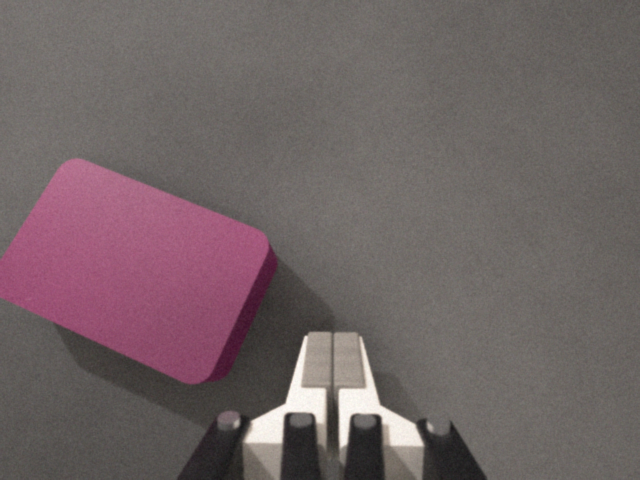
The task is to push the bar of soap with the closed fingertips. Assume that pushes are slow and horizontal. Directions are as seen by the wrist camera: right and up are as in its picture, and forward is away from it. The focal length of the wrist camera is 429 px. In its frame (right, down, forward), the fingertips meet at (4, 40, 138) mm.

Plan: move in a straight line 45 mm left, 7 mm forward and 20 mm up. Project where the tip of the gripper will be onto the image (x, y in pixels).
(199, 297)

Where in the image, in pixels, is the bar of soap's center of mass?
(145, 270)

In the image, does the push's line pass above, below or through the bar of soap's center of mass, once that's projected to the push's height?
Through it

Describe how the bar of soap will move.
It slides along with almost no turn.

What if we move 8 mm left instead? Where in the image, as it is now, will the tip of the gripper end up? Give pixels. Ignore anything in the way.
(306, 363)
